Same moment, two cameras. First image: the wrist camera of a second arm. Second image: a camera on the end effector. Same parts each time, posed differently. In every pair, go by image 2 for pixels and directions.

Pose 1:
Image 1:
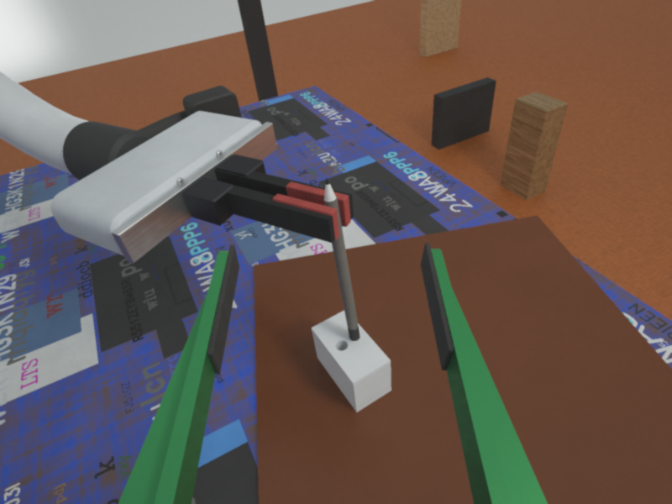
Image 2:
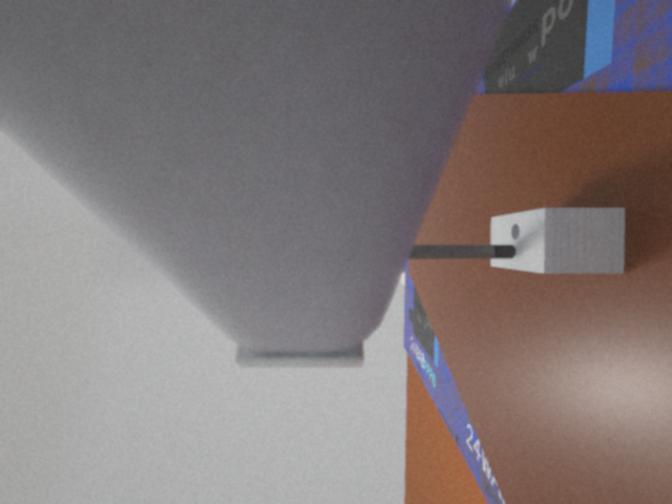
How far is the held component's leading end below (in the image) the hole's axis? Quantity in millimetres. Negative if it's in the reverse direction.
9.8
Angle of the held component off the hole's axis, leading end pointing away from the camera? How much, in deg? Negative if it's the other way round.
5.9
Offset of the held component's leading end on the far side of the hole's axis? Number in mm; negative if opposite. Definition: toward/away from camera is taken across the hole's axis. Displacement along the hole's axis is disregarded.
0.4
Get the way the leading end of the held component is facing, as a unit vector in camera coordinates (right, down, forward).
[0.99, 0.00, 0.10]

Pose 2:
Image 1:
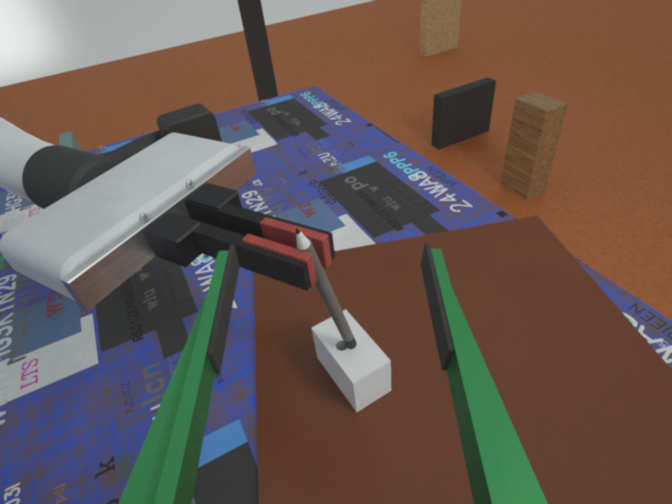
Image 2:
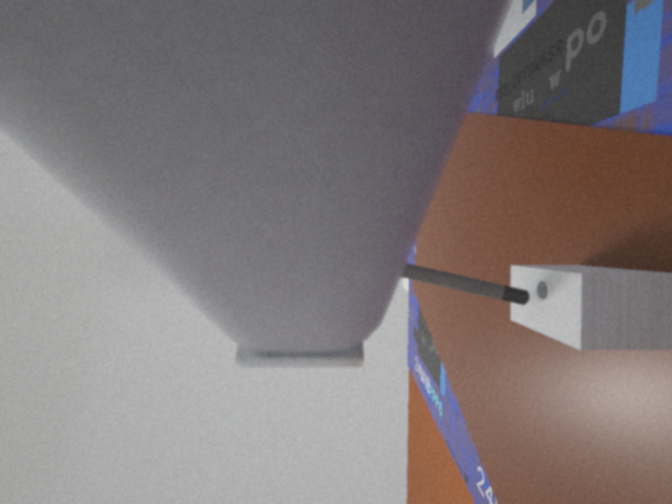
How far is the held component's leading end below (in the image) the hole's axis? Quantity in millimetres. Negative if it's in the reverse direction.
3.4
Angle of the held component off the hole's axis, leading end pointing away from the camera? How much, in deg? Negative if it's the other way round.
-2.9
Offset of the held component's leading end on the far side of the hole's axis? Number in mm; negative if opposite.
6.1
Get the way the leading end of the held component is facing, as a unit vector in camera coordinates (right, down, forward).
[0.97, 0.22, -0.08]

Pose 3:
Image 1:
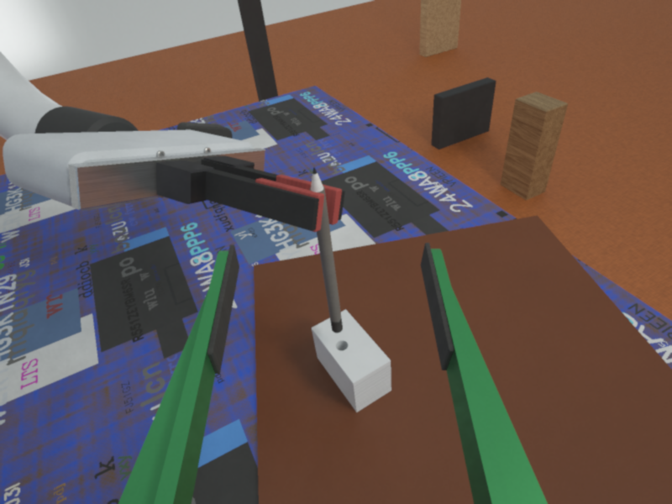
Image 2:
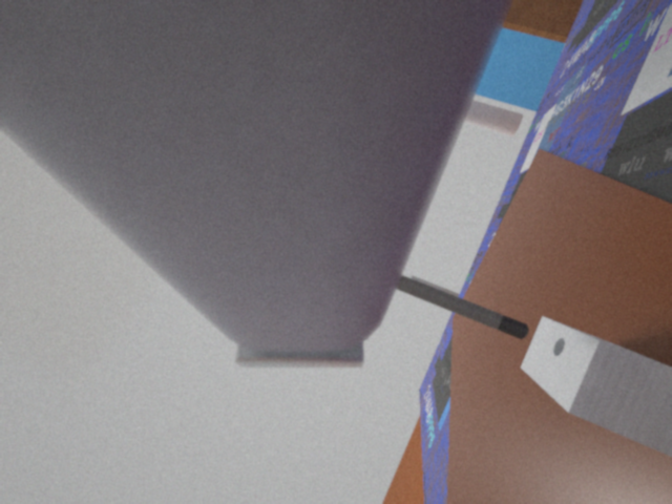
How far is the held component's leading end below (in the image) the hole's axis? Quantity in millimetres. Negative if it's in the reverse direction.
-0.5
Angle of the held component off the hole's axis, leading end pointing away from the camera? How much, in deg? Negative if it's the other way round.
0.0
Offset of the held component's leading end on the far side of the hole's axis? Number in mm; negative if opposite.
-2.0
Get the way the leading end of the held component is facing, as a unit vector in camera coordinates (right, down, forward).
[0.91, 0.36, -0.18]

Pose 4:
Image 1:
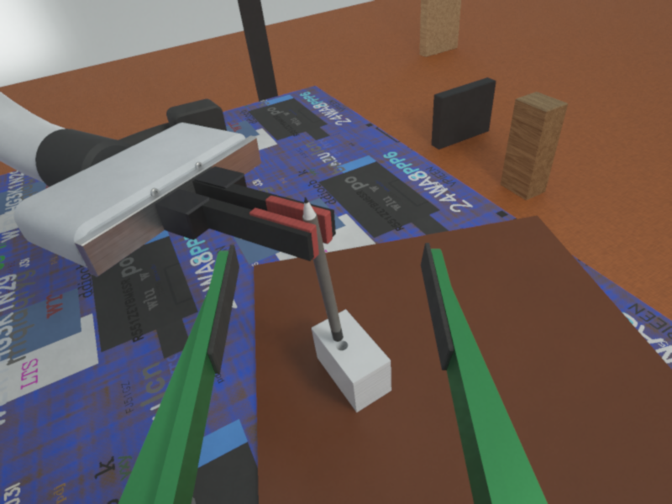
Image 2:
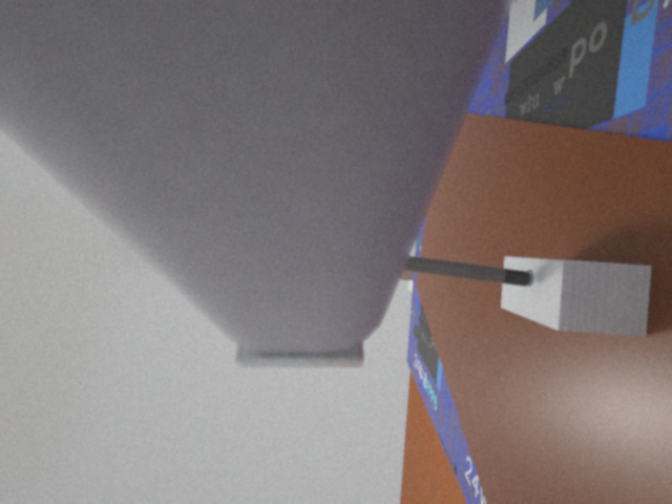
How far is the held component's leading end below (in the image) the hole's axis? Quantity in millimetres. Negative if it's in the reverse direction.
0.6
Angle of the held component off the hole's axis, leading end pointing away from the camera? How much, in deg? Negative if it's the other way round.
-1.8
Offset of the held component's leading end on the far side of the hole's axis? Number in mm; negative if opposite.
-4.4
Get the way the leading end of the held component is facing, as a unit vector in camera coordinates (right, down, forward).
[0.99, 0.13, -0.06]

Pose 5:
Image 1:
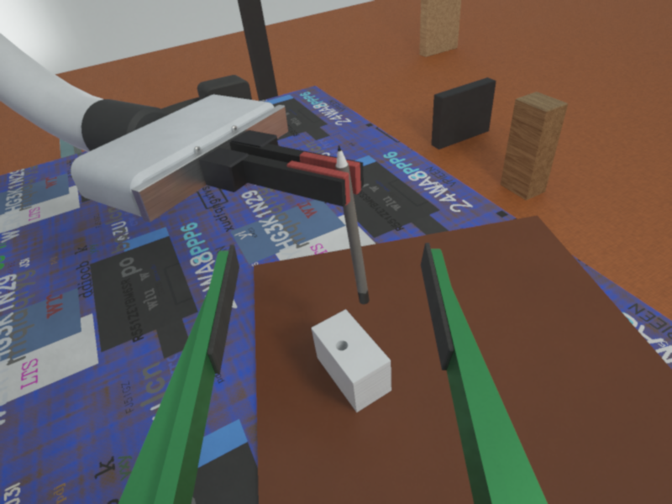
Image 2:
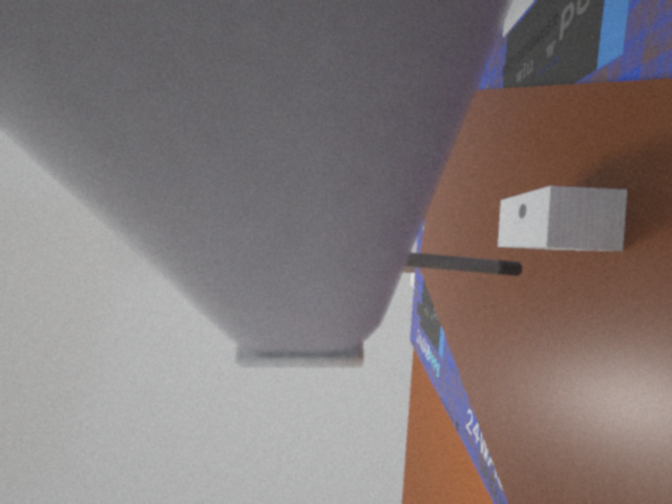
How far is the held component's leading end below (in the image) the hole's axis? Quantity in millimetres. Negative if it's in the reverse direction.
28.7
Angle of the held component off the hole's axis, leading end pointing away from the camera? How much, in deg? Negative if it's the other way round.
3.8
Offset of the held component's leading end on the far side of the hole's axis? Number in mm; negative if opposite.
-18.0
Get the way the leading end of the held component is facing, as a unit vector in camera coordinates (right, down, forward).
[1.00, 0.09, 0.04]

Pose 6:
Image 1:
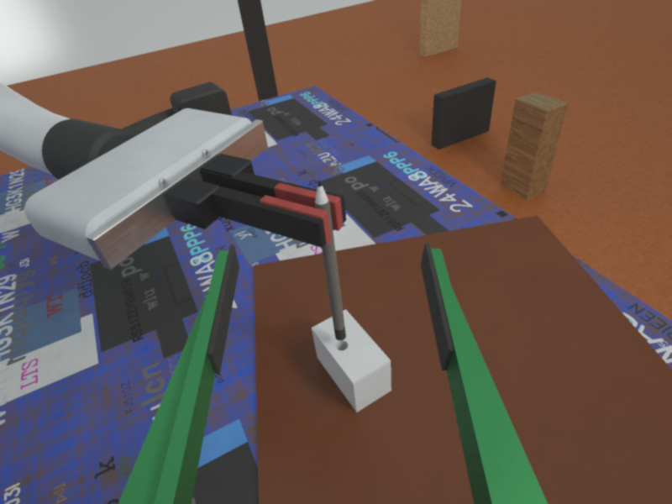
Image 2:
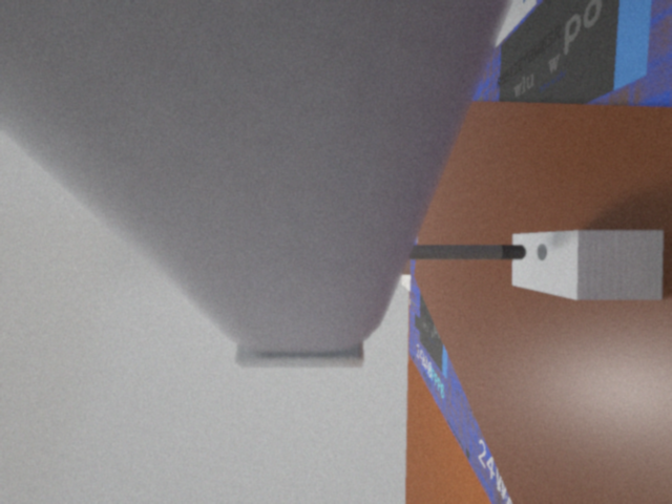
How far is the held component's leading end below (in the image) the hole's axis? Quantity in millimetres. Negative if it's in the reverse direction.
0.0
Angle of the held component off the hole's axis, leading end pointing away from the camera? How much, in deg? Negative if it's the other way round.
0.0
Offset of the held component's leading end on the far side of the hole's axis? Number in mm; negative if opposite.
0.0
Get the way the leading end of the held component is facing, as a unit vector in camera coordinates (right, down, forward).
[1.00, 0.00, 0.00]
